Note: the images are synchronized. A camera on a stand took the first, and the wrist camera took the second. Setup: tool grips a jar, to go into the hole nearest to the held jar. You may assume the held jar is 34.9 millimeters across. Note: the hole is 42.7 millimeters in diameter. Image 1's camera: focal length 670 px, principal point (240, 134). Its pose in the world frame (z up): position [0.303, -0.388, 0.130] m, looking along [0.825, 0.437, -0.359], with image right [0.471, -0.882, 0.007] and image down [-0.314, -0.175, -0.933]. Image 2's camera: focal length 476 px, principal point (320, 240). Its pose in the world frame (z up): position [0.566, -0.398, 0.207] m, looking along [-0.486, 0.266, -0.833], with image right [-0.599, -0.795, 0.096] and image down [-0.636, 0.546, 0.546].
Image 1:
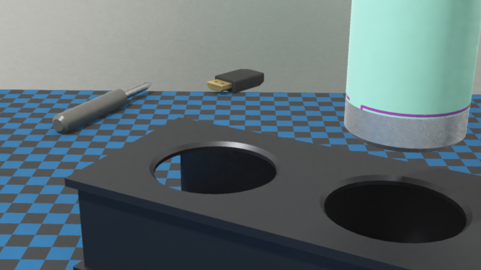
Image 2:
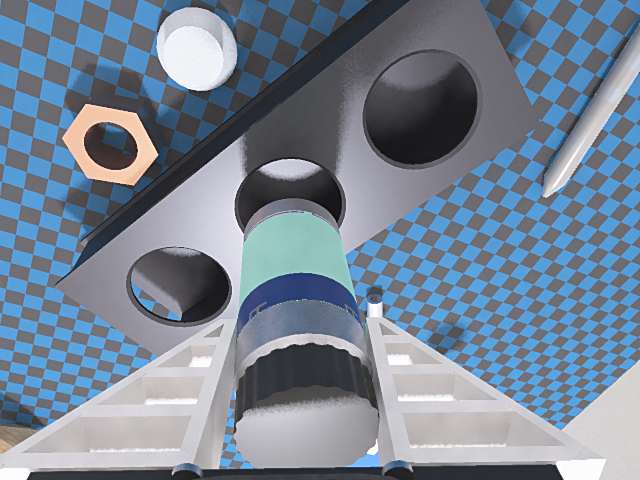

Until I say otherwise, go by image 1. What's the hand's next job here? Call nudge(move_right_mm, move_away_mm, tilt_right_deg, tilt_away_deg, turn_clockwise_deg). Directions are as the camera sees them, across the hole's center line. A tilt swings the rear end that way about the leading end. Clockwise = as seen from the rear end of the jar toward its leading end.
nudge(-0.5, -1.2, 0, 0, 0)
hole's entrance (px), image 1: (394, 205)
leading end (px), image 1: (403, 132)
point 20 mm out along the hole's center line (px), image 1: (400, 144)
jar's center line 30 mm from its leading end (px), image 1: (413, 32)
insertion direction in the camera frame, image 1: [-0.01, 0.93, 0.36]
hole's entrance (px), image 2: (290, 209)
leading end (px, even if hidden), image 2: (291, 237)
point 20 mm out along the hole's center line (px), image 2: (293, 235)
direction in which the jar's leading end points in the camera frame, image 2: [-0.10, -0.55, 0.83]
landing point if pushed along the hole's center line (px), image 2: (289, 206)
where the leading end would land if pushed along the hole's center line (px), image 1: (396, 203)
